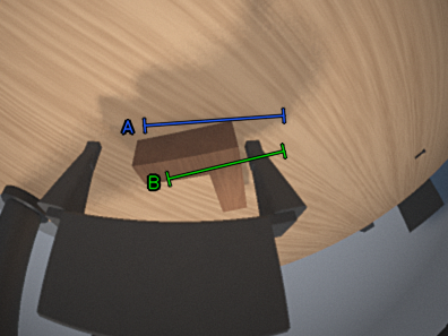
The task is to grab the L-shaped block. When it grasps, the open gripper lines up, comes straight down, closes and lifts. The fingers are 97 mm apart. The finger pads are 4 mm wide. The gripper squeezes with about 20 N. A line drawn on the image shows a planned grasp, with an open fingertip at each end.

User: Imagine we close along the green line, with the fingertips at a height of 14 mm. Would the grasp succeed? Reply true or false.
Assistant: true
